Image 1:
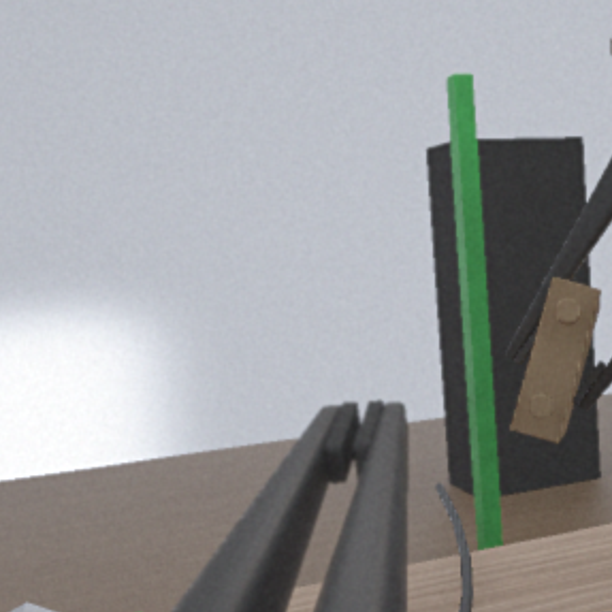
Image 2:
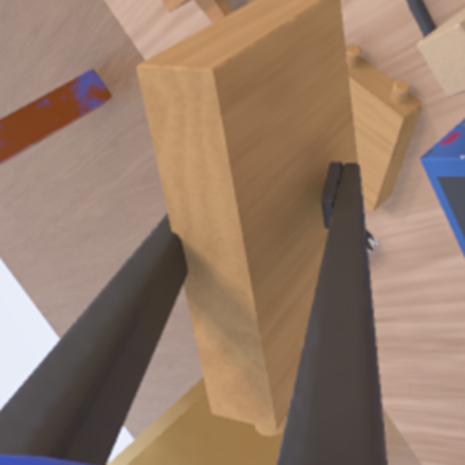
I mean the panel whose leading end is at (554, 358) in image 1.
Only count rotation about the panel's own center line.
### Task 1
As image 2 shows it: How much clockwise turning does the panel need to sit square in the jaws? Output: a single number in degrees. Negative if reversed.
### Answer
-19.4
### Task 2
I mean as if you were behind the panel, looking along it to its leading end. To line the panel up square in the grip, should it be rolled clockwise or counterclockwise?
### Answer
Counterclockwise
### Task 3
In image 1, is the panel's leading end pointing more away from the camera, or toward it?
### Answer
Toward
